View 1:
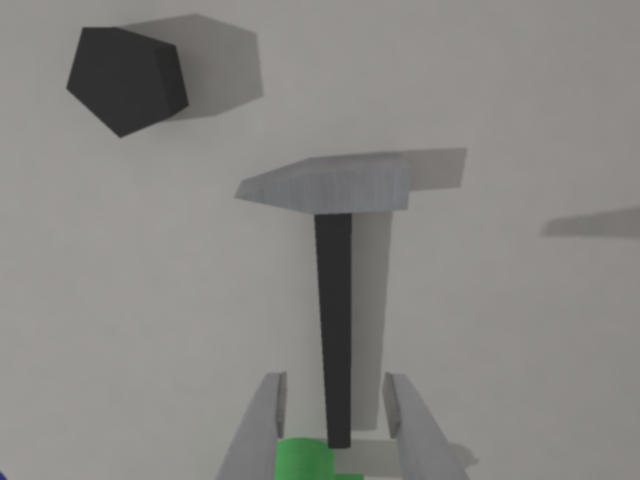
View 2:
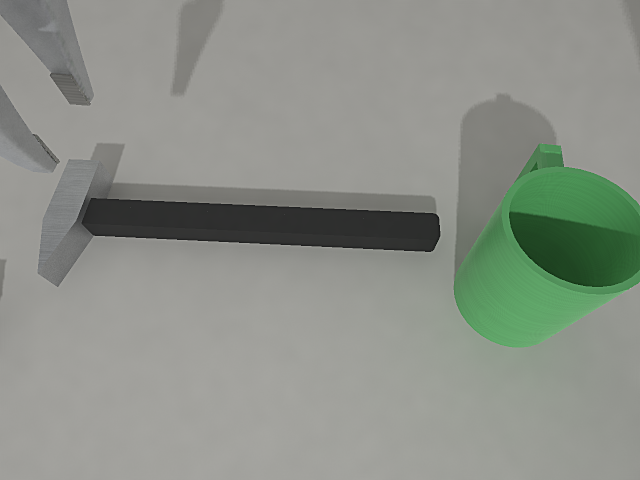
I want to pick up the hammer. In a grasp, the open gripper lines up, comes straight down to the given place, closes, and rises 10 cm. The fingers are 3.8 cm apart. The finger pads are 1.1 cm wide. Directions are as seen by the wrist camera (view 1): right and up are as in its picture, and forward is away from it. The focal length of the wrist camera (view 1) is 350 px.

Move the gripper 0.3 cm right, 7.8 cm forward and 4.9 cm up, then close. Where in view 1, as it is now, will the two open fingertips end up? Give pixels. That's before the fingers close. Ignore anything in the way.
(304, 250) and (365, 251)

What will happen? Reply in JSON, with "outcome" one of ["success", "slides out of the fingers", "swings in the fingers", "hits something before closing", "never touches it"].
{"outcome": "success"}

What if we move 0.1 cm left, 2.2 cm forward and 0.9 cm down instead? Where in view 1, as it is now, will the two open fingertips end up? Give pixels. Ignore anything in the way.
(290, 380) and (373, 380)

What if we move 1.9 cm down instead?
(287, 429) and (383, 429)
